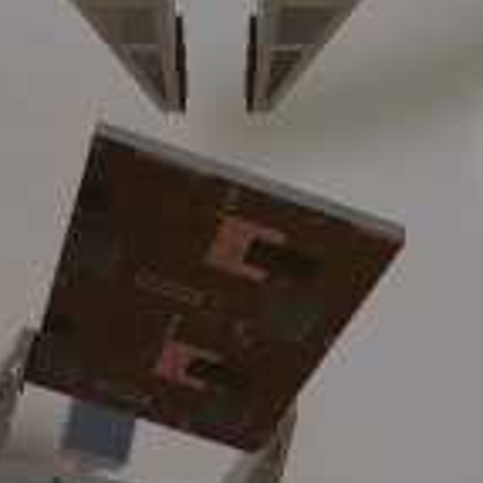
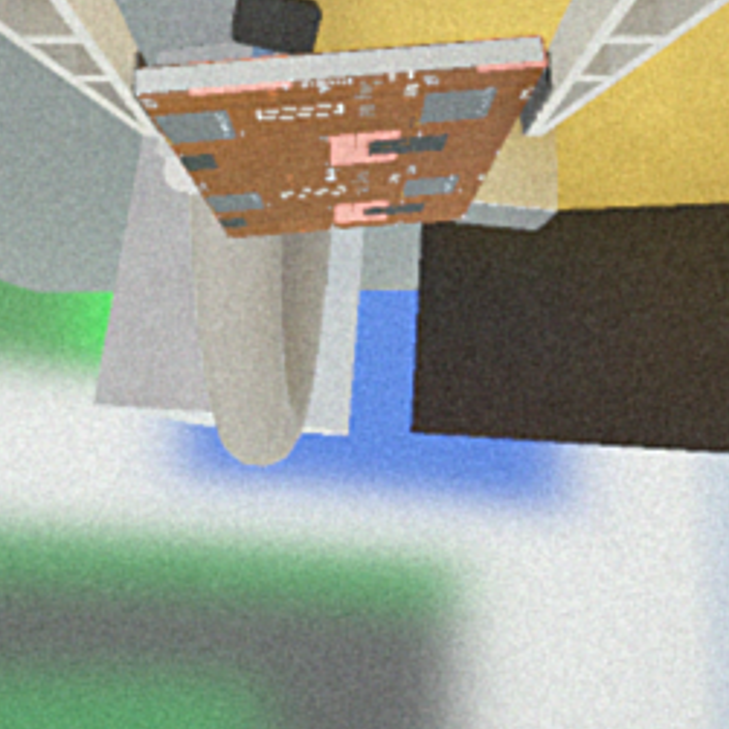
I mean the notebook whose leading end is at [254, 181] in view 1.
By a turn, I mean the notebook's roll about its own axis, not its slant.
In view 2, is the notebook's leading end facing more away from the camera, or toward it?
Away

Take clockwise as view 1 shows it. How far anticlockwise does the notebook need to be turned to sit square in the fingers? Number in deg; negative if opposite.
5

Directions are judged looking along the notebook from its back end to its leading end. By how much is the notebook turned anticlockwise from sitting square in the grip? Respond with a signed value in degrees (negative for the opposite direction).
5
